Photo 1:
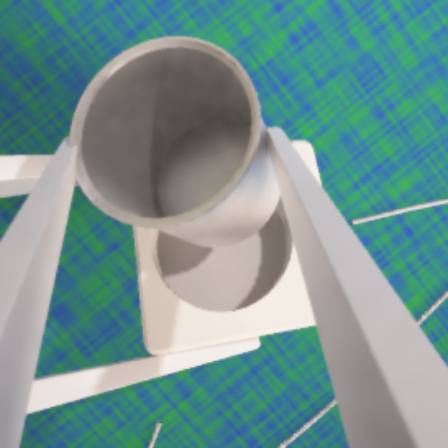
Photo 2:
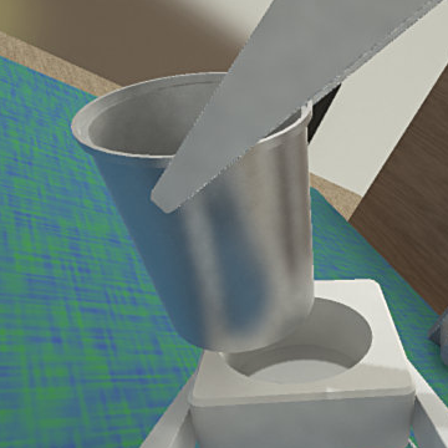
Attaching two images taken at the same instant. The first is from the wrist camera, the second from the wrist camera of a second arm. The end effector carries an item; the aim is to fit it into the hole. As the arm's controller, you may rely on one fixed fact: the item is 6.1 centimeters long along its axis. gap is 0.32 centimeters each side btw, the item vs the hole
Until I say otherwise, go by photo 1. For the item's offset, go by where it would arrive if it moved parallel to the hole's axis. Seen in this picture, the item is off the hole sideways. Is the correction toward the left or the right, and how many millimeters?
Toward the right, 1.7 mm
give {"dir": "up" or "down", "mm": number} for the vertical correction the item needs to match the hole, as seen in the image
{"dir": "down", "mm": 16.9}
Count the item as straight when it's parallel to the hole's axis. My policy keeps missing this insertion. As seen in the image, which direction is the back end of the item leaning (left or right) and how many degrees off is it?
Left, 14 degrees
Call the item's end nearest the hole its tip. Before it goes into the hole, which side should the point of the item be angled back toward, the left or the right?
It should be angled back toward the left.
